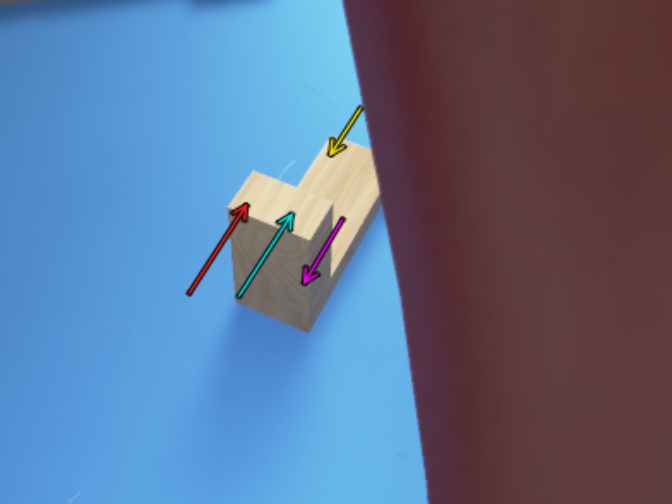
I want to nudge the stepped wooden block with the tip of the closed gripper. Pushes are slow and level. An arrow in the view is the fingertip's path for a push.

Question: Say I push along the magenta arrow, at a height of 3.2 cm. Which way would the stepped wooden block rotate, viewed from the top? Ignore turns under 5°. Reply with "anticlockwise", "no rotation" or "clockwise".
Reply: clockwise
